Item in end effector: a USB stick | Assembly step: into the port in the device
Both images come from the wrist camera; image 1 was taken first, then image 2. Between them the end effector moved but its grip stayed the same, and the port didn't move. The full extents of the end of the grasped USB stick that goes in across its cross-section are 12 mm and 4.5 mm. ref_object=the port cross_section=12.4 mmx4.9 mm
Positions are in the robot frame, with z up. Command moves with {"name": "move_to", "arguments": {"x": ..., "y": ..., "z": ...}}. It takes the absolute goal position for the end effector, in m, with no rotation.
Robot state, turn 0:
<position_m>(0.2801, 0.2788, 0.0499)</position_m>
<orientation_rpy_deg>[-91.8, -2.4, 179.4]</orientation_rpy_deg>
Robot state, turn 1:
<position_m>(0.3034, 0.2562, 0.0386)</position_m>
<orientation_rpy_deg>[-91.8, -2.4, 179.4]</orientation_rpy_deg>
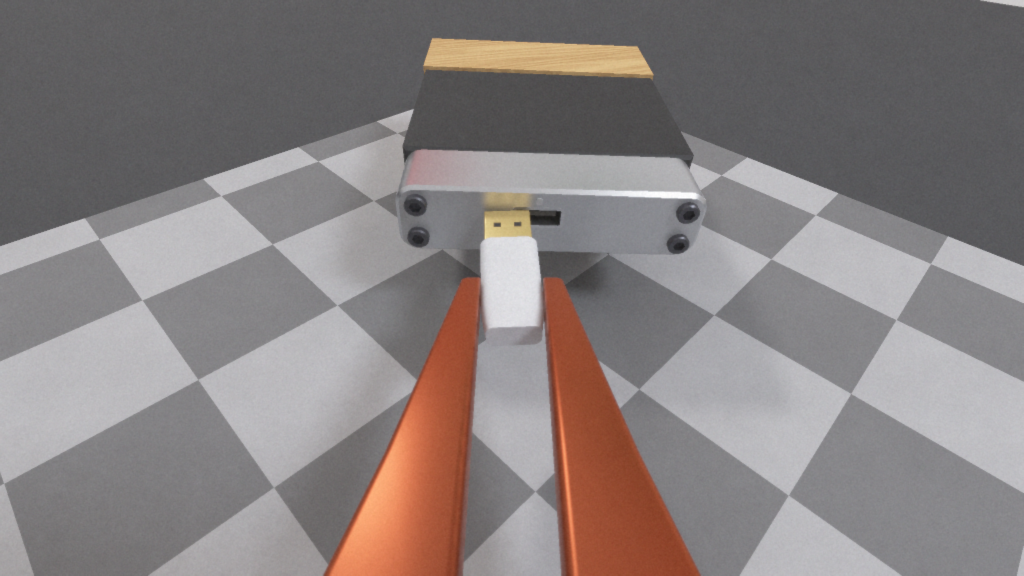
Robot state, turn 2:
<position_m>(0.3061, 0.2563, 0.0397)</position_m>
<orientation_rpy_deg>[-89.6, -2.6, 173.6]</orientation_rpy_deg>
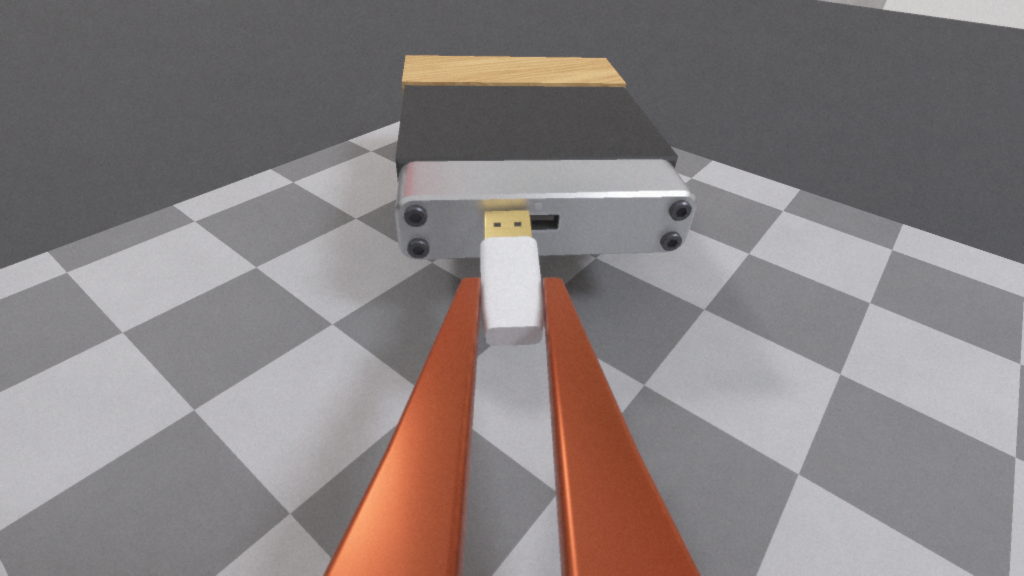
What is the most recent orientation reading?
[-89.6, -2.6, 173.6]
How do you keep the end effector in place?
{"name": "move_to", "arguments": {"x": 0.3061, "y": 0.2563, "z": 0.0397}}
